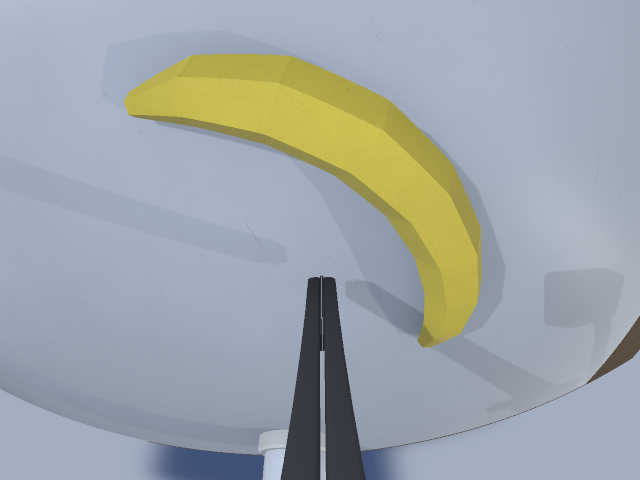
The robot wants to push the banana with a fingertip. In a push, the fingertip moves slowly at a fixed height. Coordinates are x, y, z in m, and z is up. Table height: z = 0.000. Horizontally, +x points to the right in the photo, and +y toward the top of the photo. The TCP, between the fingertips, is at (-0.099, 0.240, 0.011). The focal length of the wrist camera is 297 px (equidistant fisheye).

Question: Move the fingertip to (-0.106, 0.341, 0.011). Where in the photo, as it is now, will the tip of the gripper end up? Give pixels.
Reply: (295, 1)

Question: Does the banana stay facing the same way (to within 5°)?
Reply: No
